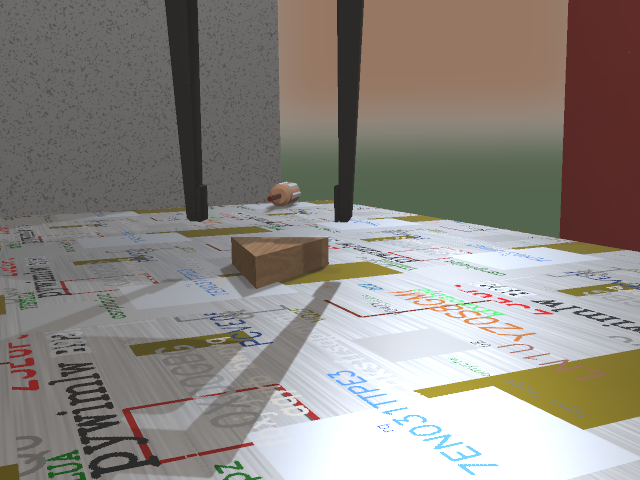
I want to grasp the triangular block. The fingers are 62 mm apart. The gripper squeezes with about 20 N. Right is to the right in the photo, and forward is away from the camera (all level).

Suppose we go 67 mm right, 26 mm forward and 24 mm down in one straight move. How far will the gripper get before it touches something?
About 33 mm
